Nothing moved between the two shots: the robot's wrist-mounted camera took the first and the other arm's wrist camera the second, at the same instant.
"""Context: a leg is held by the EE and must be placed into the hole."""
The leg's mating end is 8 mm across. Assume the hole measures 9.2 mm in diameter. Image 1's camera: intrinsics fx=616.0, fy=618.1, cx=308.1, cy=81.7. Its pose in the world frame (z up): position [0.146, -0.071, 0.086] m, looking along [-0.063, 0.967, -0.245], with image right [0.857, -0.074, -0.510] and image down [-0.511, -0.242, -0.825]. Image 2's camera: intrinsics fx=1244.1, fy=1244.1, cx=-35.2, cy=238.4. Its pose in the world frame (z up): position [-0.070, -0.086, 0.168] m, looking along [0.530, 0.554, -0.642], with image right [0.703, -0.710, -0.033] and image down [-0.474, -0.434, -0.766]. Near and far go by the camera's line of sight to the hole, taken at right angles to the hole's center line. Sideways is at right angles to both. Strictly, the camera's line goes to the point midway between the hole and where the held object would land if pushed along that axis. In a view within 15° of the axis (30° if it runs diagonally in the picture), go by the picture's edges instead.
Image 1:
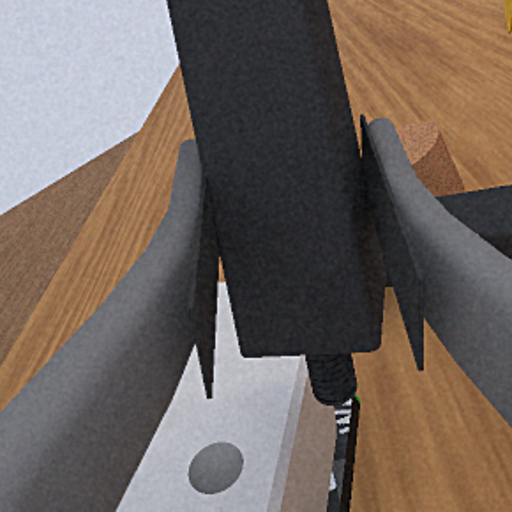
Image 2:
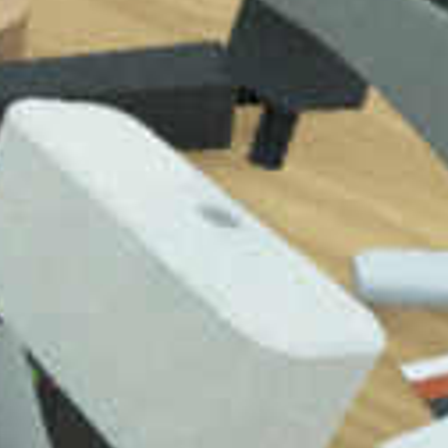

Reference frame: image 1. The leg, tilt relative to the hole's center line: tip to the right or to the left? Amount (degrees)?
2° right
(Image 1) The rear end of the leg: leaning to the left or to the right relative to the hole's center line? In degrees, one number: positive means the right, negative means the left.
-2
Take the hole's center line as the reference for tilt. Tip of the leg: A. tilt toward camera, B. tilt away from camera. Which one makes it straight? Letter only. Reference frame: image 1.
B
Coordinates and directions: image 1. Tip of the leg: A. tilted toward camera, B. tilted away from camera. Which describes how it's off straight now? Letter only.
A
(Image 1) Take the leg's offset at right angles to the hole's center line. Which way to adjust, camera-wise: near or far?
Near.
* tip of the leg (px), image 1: [335, 389]
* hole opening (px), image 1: [215, 467]
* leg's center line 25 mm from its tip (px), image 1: [308, 262]
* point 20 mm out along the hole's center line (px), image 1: [193, 375]
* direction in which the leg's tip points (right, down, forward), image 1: [0.19, 0.95, 0.25]
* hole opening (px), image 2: [218, 216]
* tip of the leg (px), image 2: [263, 163]
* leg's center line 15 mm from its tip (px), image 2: [287, 95]
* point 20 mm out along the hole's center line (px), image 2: [263, 125]
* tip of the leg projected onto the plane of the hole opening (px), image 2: [250, 190]
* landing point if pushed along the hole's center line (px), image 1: [339, 416]
